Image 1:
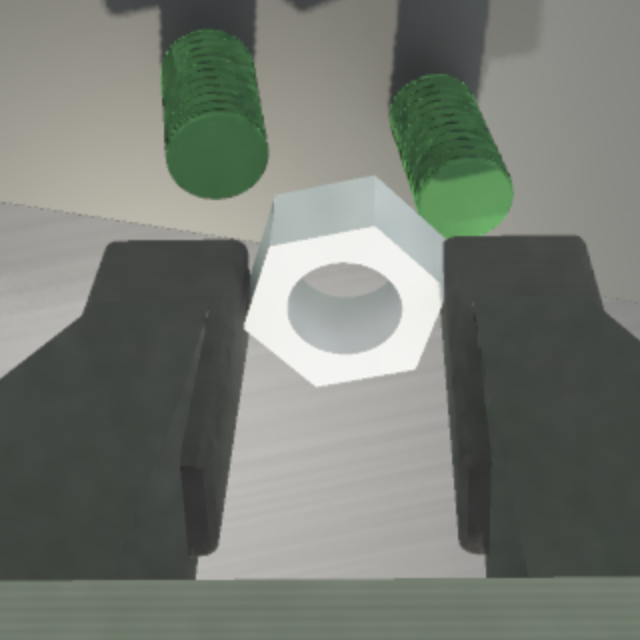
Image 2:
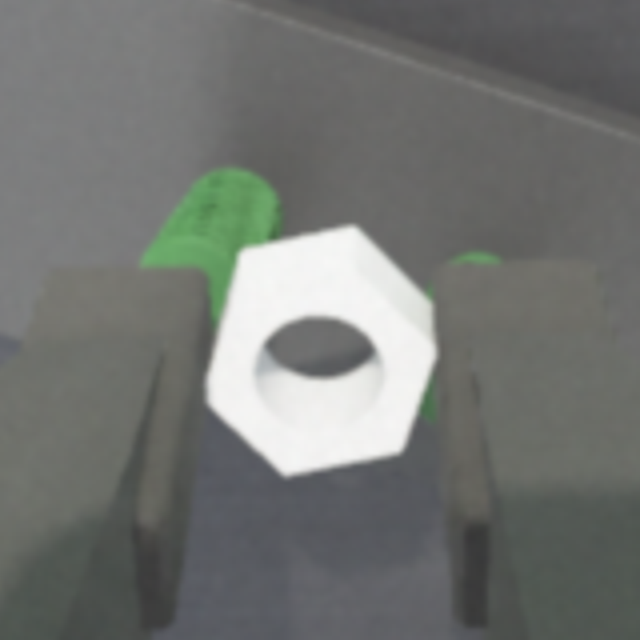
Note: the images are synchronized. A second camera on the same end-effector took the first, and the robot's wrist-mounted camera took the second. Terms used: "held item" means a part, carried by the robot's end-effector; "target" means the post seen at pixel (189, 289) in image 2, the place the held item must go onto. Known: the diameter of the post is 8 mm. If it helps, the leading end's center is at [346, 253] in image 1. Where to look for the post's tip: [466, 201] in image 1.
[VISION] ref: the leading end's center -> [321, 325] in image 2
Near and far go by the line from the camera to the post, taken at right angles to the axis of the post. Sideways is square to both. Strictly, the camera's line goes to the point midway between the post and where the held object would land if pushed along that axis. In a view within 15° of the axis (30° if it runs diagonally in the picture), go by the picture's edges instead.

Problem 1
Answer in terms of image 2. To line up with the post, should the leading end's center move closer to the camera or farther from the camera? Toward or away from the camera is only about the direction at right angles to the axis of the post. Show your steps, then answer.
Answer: Image 2: leading end at [321, 325], post at [189, 289]
Image 1: leading end at [346, 253], post at [466, 201]
Let g be the gap along the axis, d the offset away from image 2's camera, and s the offset to the right in image 2
s ≈ 9.1 mm
In image 2 it looks -2.5 mm out along the axis: 0.48 g + 0.88 d - 0.07 s = -2.5
In image 1 it looks 0.4 mm out along the axis: 0.59 g - 0.57 d - 0.57 s = 0.4
Solving: g = 4.9 mm, d = -4.8 mm
Answer: Farther
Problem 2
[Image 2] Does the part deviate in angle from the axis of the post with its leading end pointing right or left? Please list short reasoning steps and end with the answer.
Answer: Leading end at [321, 325]
10 mm back along its center line: [317, 399]
If it were straight, that would be at [292, 397]
The difference has a component of 23.4 px right
At about 16.71 px/mm, that's 23.4 / 16.71 = 1.4 mm
Its tail end leans asin(1.4 / 10) = 8° that way, so its leading end points left
Answer: Left
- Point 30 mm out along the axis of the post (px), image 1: [572, 475]
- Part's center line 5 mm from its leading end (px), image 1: [344, 294]
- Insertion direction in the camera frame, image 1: [-0.14, -0.52, 0.85]
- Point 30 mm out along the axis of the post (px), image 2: [45, 524]
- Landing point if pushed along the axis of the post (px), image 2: [333, 294]
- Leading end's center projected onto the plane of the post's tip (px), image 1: [337, 216]
